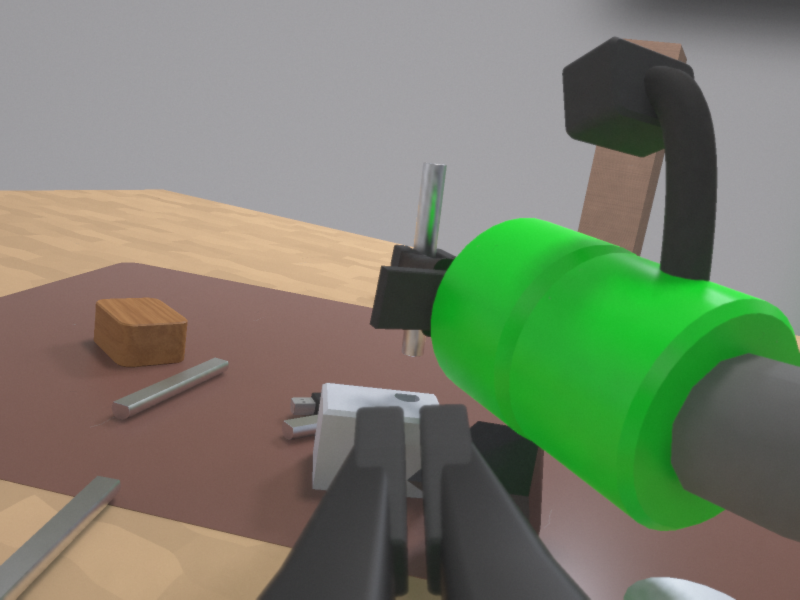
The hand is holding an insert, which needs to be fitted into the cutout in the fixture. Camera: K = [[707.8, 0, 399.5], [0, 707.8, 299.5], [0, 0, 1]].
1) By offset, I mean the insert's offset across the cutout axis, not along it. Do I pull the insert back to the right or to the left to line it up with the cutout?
right
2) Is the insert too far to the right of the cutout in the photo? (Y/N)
N
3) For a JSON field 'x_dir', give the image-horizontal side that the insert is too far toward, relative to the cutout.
left
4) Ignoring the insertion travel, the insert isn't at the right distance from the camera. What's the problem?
It's too far from the camera.
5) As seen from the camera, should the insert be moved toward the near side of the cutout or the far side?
near
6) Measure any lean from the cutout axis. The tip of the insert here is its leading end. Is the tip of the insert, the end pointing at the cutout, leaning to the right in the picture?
Yes
